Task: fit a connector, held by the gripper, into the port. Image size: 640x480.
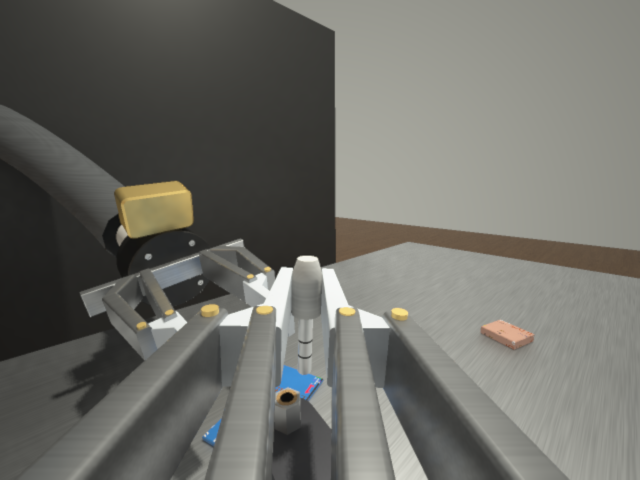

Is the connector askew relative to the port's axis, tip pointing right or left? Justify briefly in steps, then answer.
Tip at (304, 371)
50 mm back along its center line: (307, 269)
If it were straight, that would be at (301, 269)
The difference has a component of 6.0 px right
At about 2.33 px/mm, that's 6.0 / 2.33 = 2.6 mm
Its top leans asin(2.6 / 50) = 3° that way, so its tip points left
=> Left
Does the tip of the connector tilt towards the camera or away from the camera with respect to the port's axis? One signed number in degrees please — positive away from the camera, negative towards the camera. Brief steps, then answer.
If it were straight, the connector would be seen about 53° from end-on
It's seen about 52° from end-on
Its top leans 53 - 52 = 1° towards the camera, so its tip points away from the camera
=> 1
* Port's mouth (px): (286, 397)
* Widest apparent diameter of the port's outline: 14 px
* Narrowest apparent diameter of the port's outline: 10 px
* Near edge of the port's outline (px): (286, 402)
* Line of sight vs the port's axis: 49°
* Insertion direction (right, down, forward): [0.02, 0.98, 0.20]
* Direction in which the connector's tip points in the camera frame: [-0.04, 0.98, 0.21]
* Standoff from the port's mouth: 12.1 mm
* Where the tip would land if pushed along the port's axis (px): (305, 394)
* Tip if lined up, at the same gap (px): (285, 374)
